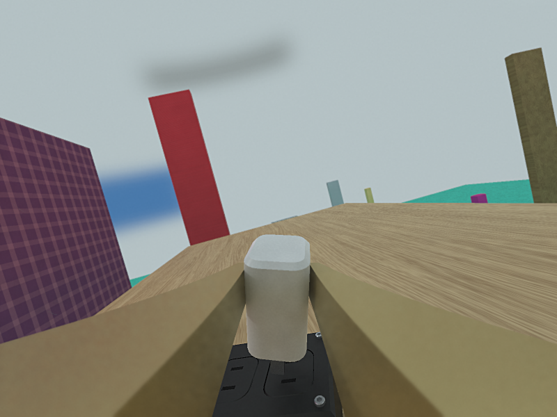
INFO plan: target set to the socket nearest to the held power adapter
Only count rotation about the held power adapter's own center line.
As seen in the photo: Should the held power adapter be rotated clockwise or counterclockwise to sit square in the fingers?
counterclockwise
